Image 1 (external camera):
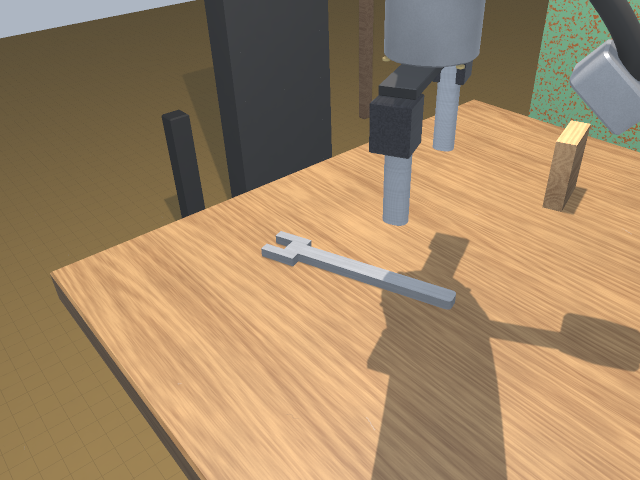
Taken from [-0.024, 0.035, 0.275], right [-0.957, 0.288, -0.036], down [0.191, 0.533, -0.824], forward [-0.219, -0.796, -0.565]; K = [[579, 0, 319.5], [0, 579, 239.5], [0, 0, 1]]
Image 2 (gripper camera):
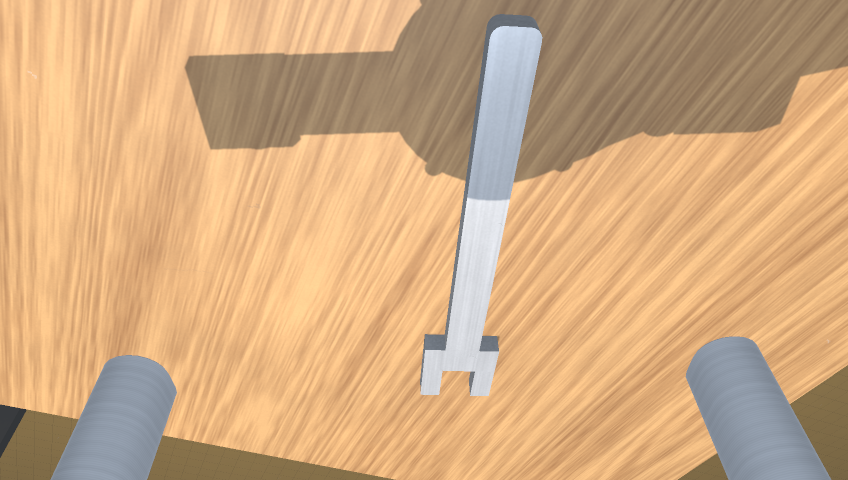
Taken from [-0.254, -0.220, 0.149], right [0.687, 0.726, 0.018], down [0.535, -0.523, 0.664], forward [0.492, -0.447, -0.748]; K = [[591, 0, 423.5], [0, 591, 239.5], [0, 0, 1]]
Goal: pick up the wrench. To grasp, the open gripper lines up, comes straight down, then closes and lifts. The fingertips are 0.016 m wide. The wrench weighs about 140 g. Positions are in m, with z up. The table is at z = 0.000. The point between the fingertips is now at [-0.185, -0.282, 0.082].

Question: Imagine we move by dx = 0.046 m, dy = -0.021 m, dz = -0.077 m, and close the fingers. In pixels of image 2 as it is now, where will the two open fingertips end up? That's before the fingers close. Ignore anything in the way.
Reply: [328, 272] and [615, 263]

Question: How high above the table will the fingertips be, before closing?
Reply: 0.005 m

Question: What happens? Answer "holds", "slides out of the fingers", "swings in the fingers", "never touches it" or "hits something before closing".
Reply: holds
